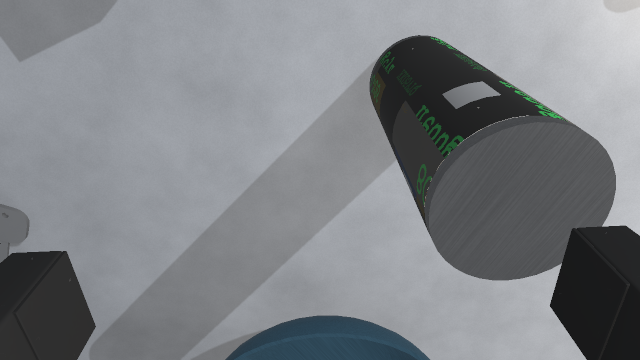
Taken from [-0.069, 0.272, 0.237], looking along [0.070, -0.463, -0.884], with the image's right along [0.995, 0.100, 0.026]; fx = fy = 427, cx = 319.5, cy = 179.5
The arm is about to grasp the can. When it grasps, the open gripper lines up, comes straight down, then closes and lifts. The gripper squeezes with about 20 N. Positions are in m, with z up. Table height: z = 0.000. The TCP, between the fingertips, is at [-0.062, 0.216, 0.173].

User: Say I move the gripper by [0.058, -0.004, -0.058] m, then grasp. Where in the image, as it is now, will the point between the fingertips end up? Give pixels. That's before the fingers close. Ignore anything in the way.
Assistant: [491, 180]

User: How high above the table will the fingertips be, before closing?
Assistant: 0.115 m

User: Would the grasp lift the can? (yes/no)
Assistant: yes
